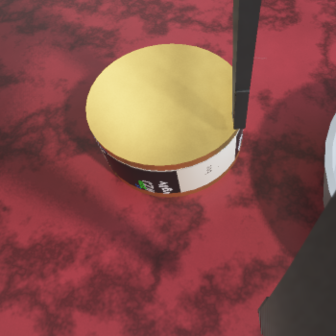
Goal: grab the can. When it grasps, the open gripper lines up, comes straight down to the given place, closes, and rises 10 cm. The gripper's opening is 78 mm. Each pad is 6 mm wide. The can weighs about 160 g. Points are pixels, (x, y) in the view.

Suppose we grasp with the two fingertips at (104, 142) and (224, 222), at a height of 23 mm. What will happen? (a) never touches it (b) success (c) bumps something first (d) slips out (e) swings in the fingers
c
